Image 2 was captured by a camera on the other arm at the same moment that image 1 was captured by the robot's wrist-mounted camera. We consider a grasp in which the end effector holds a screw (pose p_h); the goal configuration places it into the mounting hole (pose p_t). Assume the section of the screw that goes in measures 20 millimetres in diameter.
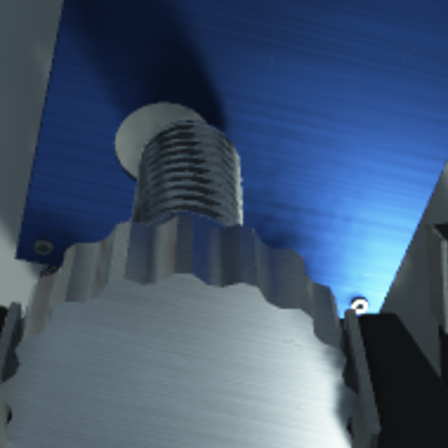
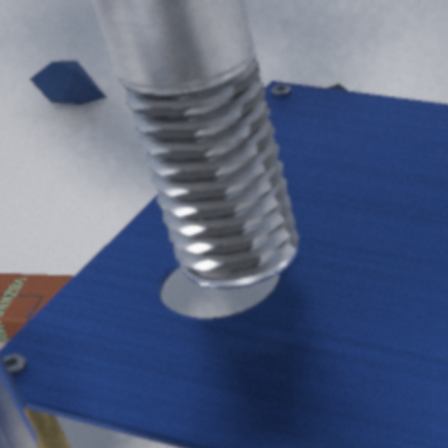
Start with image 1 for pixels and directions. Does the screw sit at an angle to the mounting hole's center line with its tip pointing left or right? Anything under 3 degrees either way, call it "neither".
neither
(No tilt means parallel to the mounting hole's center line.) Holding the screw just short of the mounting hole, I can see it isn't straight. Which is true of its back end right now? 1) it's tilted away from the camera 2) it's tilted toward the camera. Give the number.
2
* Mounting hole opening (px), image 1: (164, 147)
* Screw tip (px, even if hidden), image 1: (189, 162)
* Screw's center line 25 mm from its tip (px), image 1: (186, 233)
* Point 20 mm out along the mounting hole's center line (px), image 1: (164, 202)
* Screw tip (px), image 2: (240, 256)
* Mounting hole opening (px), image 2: (219, 278)
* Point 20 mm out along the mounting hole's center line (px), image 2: (191, 174)
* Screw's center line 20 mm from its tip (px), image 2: (209, 144)
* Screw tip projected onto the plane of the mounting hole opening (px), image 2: (246, 281)
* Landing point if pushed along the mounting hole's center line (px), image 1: (189, 149)
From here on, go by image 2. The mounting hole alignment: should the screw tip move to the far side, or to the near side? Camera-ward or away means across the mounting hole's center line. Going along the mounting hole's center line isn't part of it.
Far side
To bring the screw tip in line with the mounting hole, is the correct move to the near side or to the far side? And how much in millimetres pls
Far side, 2 mm
